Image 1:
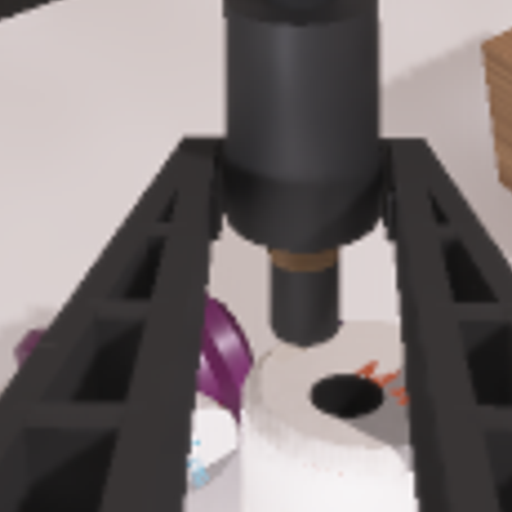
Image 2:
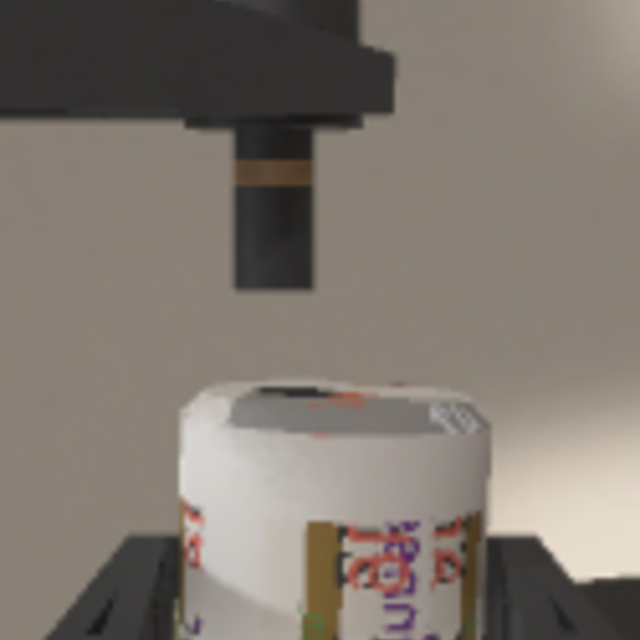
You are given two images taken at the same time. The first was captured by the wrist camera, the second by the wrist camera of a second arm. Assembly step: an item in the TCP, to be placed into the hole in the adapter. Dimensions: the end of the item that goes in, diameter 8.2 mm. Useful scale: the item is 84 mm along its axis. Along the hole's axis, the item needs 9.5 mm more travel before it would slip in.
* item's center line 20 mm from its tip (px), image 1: x=303, y=176
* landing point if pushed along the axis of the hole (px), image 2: x=272, y=386
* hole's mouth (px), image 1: x=346, y=395
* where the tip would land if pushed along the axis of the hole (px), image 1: x=304, y=394
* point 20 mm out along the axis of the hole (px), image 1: x=350, y=249
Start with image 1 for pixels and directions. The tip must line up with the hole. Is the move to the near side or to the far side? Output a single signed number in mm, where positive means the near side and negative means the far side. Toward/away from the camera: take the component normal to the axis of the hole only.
0.0
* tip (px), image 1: x=305, y=327
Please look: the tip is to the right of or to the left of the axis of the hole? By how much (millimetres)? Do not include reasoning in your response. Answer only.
5.0 mm left
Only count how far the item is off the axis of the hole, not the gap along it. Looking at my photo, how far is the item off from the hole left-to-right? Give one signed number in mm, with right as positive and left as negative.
-5.0 mm
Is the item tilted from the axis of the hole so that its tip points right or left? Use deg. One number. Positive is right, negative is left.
1.1
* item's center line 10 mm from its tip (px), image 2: x=273, y=188
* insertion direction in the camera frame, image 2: [-0.03, 0.98, 0.17]
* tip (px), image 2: x=274, y=291
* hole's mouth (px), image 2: x=296, y=391
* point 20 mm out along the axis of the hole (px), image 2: x=302, y=182
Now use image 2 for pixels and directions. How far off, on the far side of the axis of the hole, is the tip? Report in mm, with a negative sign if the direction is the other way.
4.3
